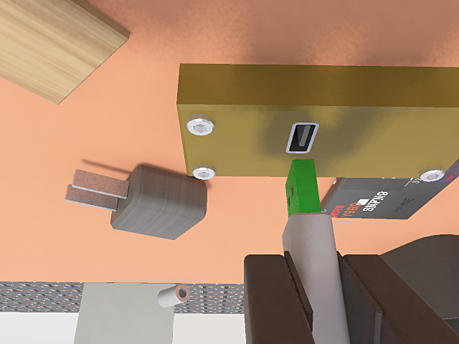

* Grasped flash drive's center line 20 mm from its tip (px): (309, 263)
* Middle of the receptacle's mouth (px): (301, 138)

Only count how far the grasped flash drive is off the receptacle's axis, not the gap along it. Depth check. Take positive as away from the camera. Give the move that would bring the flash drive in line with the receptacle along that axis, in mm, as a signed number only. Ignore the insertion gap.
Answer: +11.7

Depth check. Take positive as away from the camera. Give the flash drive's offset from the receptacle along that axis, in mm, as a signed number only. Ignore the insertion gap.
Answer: -11.7
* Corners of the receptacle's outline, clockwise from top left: (296, 124), (316, 124), (306, 151), (288, 151)

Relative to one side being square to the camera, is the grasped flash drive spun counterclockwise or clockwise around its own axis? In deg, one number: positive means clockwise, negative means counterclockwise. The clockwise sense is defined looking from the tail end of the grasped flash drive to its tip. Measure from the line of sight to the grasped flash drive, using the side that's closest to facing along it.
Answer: 12
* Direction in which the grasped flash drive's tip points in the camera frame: [-0.02, -0.89, 0.46]
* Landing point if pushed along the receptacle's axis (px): (292, 112)

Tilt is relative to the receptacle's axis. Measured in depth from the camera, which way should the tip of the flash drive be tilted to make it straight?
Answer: Away from the camera

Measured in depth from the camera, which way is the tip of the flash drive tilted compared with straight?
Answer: Toward the camera
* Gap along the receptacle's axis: 16.4 mm

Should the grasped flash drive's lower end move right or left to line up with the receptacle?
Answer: Right

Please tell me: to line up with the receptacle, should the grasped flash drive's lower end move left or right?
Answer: Right

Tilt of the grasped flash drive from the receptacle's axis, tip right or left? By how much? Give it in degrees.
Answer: 1° left

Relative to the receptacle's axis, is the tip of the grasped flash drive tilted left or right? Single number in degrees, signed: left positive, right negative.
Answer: 1
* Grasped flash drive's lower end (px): (298, 172)
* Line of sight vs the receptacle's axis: 56°
